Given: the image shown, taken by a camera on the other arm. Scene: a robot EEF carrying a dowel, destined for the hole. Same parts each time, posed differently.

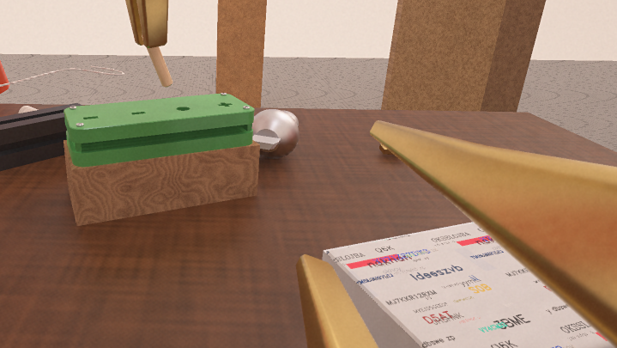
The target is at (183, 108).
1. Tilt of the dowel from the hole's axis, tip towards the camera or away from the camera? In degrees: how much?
14 degrees away
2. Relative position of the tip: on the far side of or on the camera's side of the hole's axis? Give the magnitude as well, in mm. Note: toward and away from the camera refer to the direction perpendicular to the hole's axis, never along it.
18.4 mm to the camera's side
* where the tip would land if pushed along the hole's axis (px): (168, 118)
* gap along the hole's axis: 18.9 mm

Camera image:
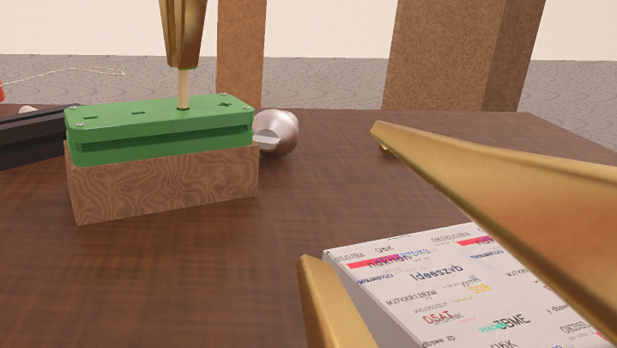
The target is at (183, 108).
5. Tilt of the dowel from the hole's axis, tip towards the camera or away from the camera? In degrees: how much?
0 degrees
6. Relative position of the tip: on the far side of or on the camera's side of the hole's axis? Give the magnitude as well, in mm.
0.0 mm
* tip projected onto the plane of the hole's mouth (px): (183, 108)
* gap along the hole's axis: 0.1 mm

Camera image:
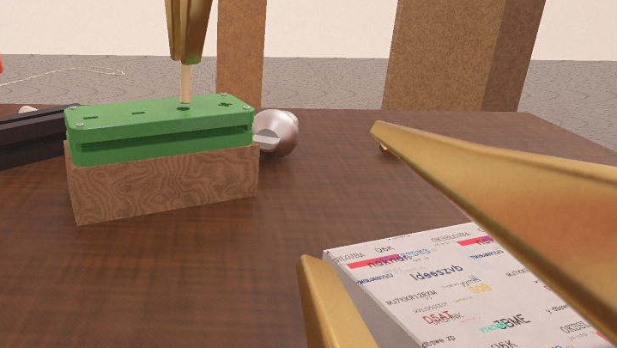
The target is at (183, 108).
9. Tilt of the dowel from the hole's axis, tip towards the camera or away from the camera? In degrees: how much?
10 degrees towards
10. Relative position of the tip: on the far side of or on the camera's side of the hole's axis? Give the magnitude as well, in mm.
0.8 mm to the far side
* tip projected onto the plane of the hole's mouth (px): (185, 108)
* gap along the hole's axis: 2.9 mm

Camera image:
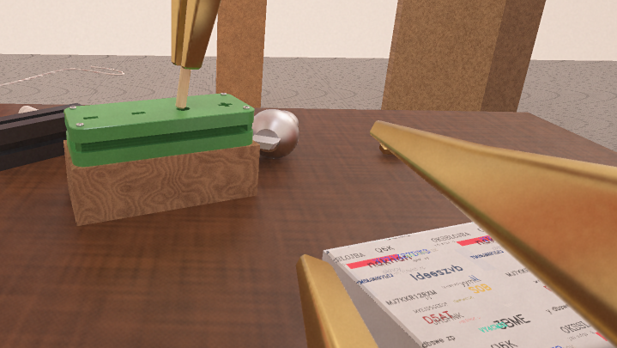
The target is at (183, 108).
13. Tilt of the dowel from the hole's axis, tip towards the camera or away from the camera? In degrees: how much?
2 degrees towards
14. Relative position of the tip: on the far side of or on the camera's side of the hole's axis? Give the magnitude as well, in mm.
0.9 mm to the camera's side
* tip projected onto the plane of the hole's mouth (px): (180, 109)
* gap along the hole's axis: 0.9 mm

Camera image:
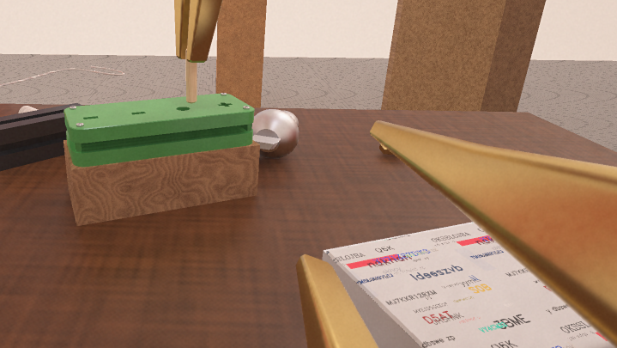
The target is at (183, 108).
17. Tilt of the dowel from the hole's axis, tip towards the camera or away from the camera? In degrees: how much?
0 degrees
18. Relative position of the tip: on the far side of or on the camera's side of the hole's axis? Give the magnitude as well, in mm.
5.2 mm to the camera's side
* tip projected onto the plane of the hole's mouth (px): (191, 111)
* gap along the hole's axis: 5.4 mm

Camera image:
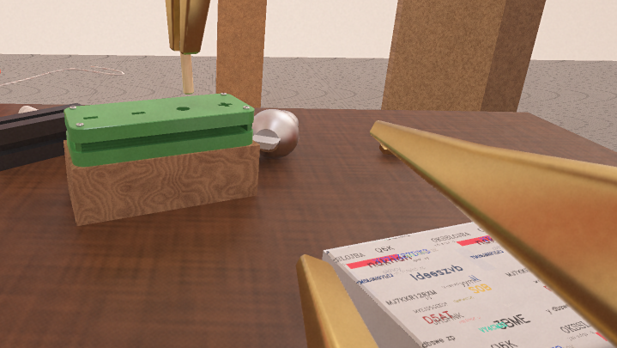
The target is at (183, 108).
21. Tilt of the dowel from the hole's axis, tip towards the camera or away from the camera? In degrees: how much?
3 degrees towards
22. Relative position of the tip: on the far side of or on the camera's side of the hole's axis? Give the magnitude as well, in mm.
0.5 mm to the far side
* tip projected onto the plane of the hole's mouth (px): (188, 108)
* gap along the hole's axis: 9.0 mm

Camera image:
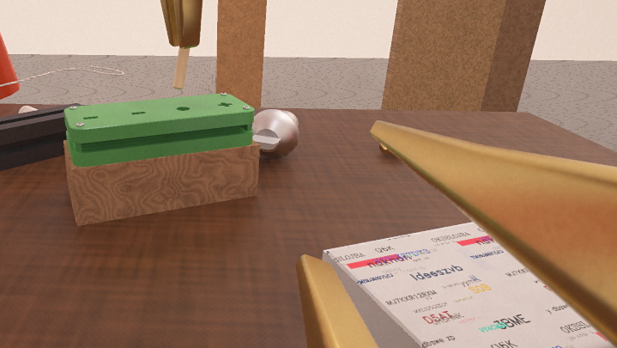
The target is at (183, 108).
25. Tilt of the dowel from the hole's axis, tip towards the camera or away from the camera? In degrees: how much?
6 degrees towards
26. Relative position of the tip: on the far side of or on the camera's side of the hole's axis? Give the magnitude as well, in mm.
2.1 mm to the camera's side
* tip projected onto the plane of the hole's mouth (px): (178, 109)
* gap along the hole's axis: 12.8 mm

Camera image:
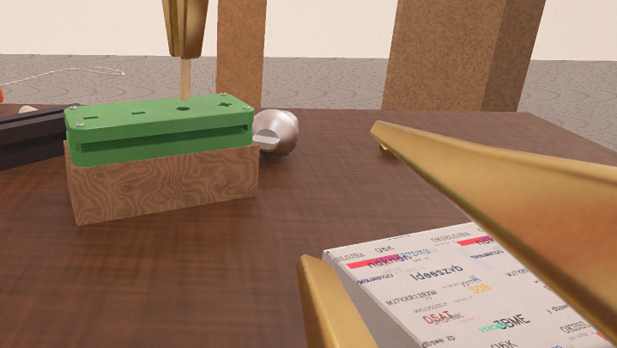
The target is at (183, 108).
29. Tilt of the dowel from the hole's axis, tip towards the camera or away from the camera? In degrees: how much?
2 degrees away
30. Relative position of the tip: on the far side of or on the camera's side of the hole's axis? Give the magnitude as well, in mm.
7.9 mm to the camera's side
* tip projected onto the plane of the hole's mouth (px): (184, 112)
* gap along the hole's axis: 7.8 mm
